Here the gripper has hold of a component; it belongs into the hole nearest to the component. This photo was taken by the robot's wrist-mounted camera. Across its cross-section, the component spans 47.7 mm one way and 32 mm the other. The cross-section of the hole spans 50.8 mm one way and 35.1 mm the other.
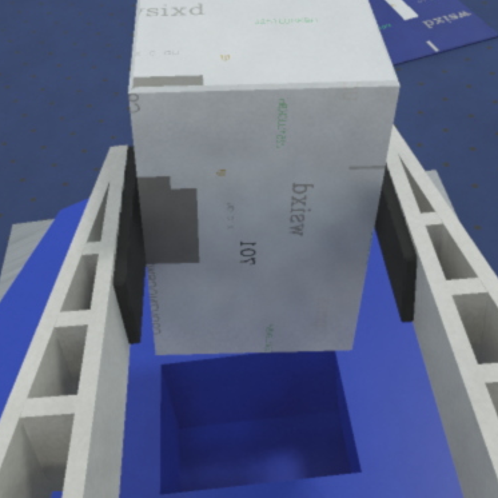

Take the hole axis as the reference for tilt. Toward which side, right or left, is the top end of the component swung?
right
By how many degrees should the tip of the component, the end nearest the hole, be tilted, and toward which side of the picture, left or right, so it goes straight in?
6.4° to the right
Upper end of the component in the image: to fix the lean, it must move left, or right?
left
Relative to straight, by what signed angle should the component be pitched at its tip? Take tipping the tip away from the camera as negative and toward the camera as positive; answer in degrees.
+4.0°
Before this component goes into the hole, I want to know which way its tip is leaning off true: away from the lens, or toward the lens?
Away from the lens
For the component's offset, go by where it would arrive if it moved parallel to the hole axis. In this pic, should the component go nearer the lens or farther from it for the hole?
Nearer
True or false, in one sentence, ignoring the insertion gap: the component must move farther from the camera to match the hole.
False, it must not move farther from the camera.
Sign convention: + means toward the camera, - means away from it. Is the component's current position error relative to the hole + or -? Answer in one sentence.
The error is -.
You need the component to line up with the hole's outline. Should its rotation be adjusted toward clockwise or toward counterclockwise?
It should be adjusted toward counterclockwise.
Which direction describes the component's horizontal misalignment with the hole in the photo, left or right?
Right
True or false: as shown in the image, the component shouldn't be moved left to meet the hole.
False
